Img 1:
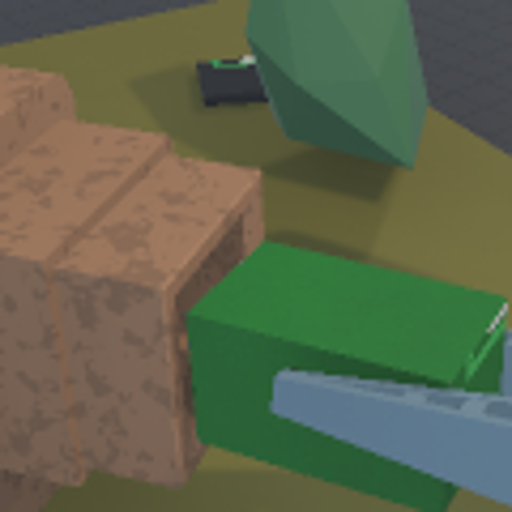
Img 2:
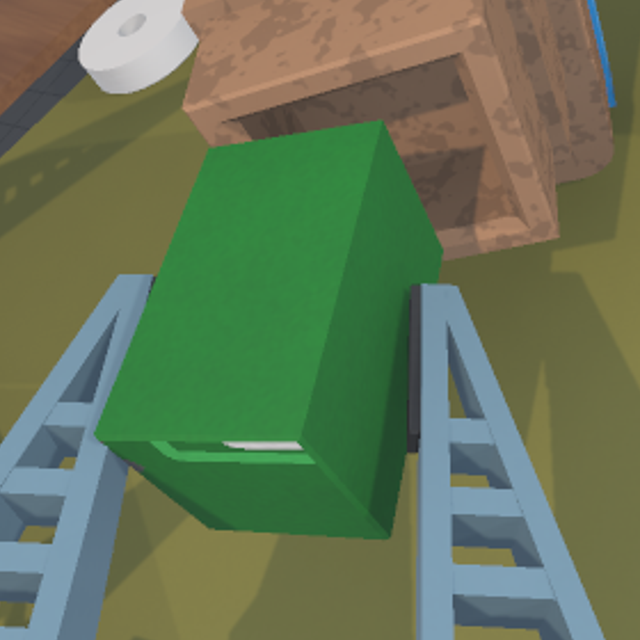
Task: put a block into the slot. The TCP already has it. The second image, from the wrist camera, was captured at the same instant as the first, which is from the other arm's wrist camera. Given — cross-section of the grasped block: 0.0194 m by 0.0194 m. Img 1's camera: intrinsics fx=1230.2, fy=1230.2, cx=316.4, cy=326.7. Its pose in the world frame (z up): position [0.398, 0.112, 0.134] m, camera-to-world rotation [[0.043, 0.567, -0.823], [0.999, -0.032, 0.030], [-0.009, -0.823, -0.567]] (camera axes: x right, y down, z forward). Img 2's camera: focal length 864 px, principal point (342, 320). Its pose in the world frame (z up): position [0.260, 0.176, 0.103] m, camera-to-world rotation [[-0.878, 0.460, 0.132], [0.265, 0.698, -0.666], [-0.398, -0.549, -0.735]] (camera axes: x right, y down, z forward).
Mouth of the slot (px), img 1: (223, 327)
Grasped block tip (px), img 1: (229, 339)
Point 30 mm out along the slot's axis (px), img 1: (441, 370)
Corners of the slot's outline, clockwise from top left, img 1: (252, 210), (258, 349), (193, 446), (180, 299)
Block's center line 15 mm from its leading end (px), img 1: (333, 367)
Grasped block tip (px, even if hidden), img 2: (330, 198)
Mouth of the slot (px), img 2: (381, 179)
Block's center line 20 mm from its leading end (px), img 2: (285, 356)
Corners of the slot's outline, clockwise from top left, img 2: (236, 129), (452, 67), (514, 224), (328, 263)
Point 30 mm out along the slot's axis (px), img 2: (362, 425)
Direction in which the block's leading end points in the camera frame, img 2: [0.20, -0.82, 0.53]
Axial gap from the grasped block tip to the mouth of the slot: 3 mm
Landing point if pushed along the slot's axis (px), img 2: (333, 177)
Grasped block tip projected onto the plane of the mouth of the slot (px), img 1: (207, 334)
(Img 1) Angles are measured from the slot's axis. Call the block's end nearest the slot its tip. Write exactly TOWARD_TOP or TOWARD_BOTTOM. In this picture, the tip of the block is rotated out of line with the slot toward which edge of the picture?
TOWARD_TOP
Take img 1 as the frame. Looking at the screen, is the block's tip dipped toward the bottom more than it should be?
No
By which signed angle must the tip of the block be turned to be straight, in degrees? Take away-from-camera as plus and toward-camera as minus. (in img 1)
-6°
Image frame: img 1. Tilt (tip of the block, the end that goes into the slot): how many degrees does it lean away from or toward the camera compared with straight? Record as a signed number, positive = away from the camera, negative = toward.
6°
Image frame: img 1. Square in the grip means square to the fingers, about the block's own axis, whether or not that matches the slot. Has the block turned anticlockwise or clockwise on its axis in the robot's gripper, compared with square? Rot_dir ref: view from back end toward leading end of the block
Anticlockwise
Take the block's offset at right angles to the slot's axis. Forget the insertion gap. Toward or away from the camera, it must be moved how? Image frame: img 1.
Away from the camera
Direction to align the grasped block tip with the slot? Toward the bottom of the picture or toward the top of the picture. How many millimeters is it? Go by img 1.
Up, 1 mm
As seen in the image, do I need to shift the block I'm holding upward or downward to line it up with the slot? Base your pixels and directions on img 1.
upward
